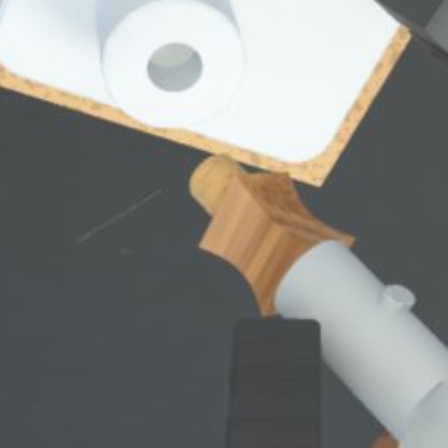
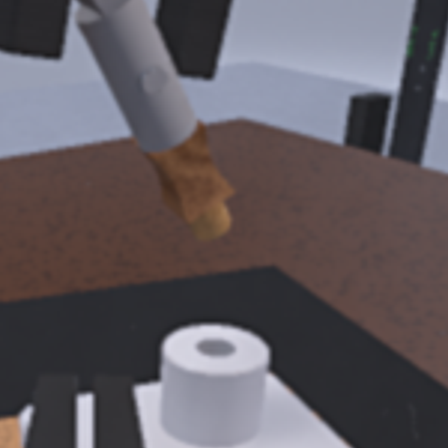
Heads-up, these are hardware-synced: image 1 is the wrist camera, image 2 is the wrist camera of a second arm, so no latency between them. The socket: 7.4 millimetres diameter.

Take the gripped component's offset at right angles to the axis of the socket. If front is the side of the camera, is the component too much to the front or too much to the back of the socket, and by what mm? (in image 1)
Too much to the back, 1.6 mm.
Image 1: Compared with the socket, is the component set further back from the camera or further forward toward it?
Further back
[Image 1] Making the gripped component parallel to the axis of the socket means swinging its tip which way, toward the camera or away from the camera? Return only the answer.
away
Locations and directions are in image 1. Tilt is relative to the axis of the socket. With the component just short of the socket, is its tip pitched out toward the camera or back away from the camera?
Out toward the camera
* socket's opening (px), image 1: (175, 67)
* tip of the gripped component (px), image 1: (210, 174)
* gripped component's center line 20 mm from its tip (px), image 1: (316, 284)
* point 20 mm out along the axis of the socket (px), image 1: (194, 156)
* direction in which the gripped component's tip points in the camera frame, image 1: [-0.61, -0.68, 0.42]
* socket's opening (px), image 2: (215, 347)
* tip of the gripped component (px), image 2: (212, 228)
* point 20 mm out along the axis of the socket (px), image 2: (224, 240)
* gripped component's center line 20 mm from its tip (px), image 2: (163, 125)
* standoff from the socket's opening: 22.1 mm
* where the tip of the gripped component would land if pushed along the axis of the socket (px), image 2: (204, 348)
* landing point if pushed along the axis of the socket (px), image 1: (188, 76)
